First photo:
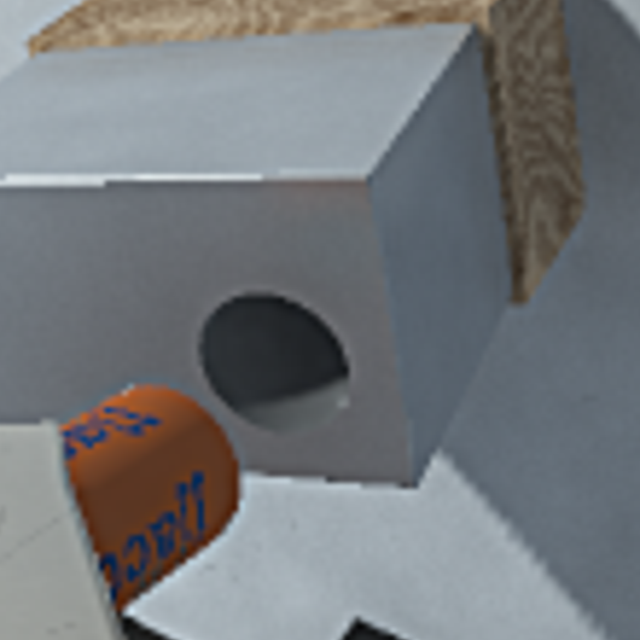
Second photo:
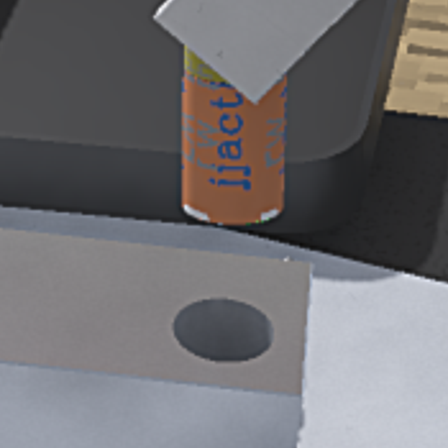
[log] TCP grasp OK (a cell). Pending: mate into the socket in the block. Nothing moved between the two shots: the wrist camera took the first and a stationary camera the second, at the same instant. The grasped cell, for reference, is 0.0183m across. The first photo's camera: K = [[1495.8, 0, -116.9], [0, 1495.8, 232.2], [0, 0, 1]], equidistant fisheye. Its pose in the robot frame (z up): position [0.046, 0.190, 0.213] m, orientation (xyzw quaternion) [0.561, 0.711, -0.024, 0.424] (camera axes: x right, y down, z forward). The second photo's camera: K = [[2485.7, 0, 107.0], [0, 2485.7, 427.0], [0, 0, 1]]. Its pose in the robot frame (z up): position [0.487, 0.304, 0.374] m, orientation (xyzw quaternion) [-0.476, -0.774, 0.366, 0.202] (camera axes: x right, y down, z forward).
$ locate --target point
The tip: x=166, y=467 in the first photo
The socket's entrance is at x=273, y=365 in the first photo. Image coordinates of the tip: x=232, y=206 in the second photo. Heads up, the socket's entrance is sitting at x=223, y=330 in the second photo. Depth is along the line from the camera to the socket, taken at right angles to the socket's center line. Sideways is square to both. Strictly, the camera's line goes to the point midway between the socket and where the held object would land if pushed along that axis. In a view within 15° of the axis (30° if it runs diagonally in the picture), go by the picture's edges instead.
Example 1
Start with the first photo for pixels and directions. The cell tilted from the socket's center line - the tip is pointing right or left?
right

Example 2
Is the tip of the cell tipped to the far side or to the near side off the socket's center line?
far side

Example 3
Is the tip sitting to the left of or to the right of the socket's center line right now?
left

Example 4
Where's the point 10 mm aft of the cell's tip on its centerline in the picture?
x=112, y=503

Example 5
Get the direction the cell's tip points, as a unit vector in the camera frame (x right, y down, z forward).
[0.67, -0.23, 0.70]

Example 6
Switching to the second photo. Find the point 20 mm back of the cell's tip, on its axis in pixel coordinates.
x=234, y=102

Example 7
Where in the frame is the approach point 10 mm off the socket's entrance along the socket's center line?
x=228, y=288

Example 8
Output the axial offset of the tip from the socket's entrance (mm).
26.4 mm

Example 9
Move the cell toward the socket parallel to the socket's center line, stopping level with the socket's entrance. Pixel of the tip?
x=220, y=318

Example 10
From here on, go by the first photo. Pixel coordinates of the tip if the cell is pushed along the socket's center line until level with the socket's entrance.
x=261, y=341
